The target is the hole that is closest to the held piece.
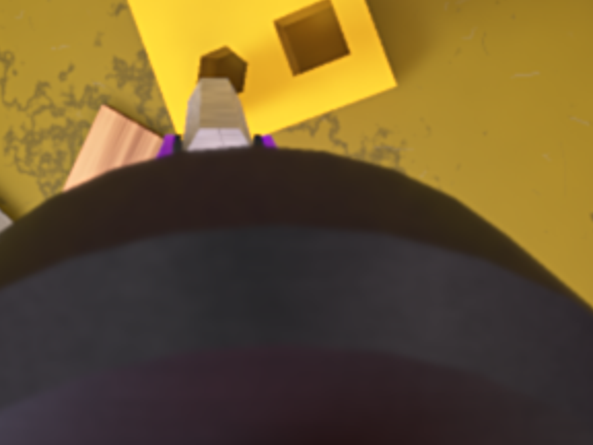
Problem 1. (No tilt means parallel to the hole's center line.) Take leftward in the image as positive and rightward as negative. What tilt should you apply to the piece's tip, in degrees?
-16°
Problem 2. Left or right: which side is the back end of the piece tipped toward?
Right
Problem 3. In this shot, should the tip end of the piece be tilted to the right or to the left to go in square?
It should be tilted to the right.
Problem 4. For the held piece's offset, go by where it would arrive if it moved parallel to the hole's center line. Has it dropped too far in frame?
Yes
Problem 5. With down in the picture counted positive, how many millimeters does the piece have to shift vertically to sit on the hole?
-10.8 mm
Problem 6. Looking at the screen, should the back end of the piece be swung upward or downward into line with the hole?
upward
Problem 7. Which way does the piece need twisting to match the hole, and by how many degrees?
Counterclockwise, 23°
